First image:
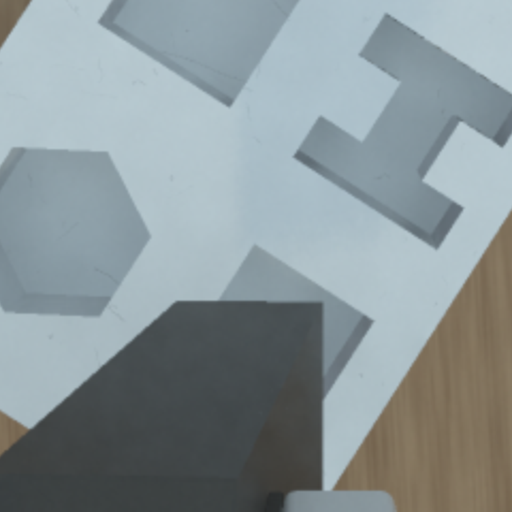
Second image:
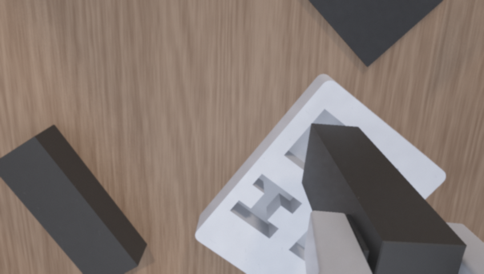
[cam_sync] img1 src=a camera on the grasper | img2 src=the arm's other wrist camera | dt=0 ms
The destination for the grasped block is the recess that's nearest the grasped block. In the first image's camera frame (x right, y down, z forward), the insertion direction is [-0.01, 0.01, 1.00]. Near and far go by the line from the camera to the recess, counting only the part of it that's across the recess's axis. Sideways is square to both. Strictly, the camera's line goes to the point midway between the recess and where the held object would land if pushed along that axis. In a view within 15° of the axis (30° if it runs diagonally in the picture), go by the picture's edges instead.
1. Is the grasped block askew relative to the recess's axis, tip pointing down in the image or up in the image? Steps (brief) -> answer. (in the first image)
Tip at (249, 403)
30 mm back along its center line: (213, 468)
If it were straight, that would be at (231, 480)
The difference has a component of 12.2 px up in the image
At about 9.01 px/mm, that's 12.2 / 9.01 = 1.4 mm
Its back end leans asin(1.4 / 30) = 3° that way, so its tip points down in the image
Answer: Down

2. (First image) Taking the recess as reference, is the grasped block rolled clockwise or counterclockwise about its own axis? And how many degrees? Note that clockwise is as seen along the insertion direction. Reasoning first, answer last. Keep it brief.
Across its tip, its midline runs from (176, 402) to (323, 405)
Matched to the recess, that would run from (188, 362) to (311, 445)
So it's rolled about 33° counterclockwise
Answer: 33° counterclockwise

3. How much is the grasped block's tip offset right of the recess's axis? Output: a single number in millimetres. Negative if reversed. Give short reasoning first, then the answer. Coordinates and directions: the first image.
Tip at (249, 403), recess at (261, 364)
Gap along the axis ≈ 15.3 mm
Pushed straight in, it lands at (256, 373)
Its miss has a component of 4.9 px left
Scale that way ≈ 6.93 px/mm
Offset = 4.9 / 6.93 = 0.7 mm
Answer: -0.7

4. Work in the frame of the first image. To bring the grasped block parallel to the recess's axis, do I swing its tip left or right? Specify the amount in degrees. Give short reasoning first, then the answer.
Tip at (249, 403)
30 mm back along its center line: (213, 468)
If it were straight, that would be at (231, 480)
The difference has a component of 17.9 px left
At about 8.99 px/mm, that's 17.9 / 8.99 = 2.0 mm
Its back end leans asin(2.0 / 30) = 4° that way, so its tip points right
Answer: 4° left

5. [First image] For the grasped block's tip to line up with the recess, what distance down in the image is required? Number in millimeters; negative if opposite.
-1.3

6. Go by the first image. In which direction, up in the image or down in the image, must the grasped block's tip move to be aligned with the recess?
Up
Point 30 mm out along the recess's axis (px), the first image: (247, 427)
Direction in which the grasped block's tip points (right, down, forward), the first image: [0.06, 0.05, 1.00]
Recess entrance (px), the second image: (321, 145)
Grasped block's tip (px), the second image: (329, 155)
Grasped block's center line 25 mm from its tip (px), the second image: (345, 182)
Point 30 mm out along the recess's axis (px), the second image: (333, 171)
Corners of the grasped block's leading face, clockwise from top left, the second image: (311, 122), (358, 126), (346, 185), (301, 182)
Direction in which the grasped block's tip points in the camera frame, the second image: [-0.04, -0.36, 0.93]
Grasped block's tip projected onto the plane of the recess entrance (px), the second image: (322, 143)
